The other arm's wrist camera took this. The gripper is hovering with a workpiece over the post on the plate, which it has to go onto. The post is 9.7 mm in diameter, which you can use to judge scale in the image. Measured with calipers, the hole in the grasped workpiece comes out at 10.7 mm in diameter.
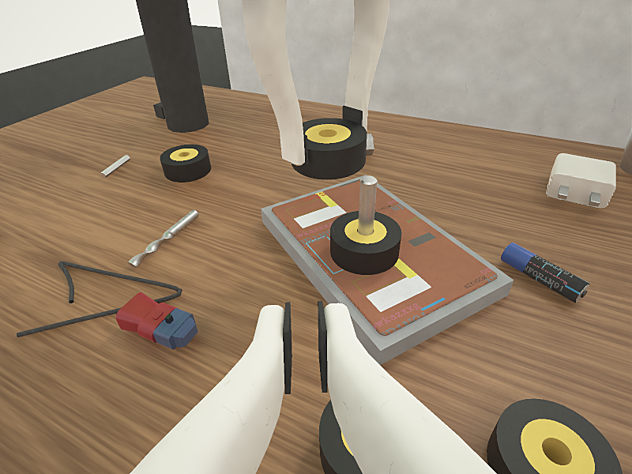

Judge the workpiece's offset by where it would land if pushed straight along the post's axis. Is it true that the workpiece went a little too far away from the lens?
Yes
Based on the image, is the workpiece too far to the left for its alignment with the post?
Yes
